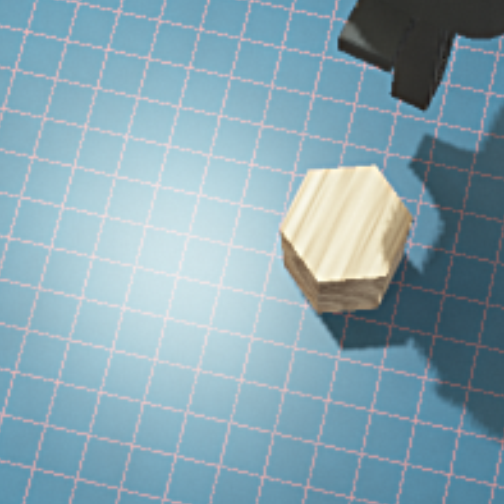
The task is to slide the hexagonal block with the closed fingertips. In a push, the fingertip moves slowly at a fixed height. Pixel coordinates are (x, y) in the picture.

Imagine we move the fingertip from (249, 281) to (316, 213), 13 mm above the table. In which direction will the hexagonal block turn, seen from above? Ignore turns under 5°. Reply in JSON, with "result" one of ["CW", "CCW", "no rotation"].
{"result": "CW"}
